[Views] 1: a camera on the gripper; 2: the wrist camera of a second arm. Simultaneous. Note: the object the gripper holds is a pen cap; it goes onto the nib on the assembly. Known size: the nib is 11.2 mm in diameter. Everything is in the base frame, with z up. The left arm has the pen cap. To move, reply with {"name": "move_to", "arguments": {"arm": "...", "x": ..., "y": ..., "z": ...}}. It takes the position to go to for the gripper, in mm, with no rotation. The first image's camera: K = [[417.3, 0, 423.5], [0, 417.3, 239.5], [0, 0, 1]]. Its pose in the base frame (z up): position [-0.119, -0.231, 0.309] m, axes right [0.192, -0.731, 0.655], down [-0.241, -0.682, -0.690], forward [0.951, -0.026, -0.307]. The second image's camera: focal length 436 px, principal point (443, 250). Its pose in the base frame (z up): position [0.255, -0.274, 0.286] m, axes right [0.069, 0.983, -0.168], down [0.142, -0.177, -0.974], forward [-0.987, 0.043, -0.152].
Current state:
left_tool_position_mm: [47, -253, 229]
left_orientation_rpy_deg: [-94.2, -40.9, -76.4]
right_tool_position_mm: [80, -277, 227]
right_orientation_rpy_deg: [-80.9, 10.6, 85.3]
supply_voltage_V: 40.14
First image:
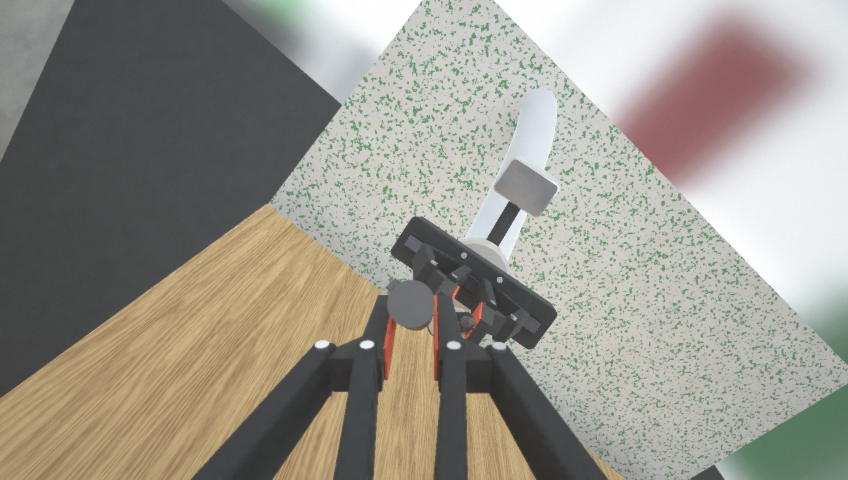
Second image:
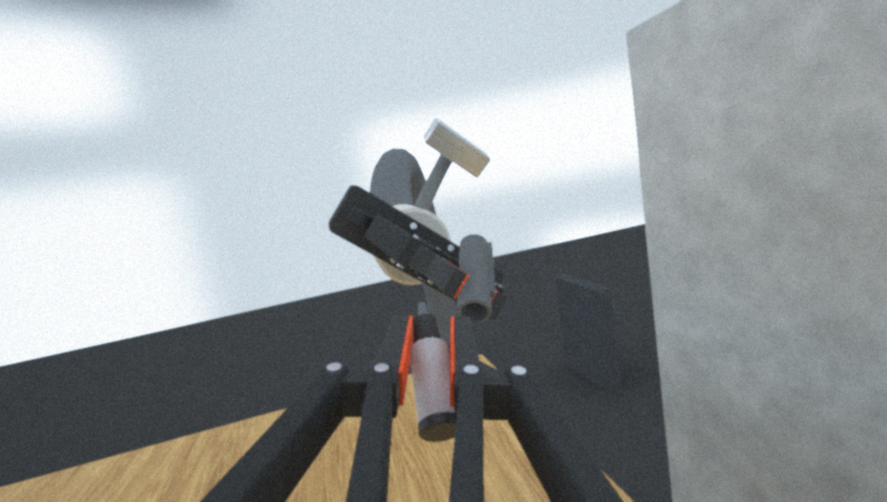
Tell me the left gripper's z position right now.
229 mm

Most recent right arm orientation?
[-80.9, 10.6, 85.3]

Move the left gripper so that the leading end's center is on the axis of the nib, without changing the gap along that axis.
{"name": "move_to", "arguments": {"arm": "left", "x": 57, "y": -276, "z": 242}}
